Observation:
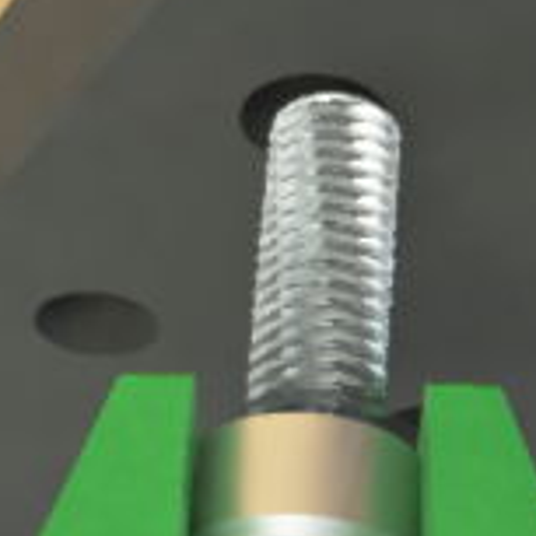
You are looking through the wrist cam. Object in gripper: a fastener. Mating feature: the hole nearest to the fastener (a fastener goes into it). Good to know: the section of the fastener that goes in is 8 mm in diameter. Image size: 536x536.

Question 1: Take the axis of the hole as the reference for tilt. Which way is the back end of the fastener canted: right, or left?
It's canted left.
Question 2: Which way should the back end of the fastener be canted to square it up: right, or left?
It should be canted right.
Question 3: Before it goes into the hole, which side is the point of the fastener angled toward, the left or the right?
It's angled toward the right.
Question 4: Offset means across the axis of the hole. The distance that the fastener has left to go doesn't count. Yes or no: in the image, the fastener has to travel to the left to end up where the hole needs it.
Yes
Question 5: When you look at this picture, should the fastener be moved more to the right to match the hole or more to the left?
left
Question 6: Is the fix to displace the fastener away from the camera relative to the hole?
Yes
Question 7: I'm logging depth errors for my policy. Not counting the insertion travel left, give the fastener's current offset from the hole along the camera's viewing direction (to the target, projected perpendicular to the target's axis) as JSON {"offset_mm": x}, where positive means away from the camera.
{"offset_mm": -1}
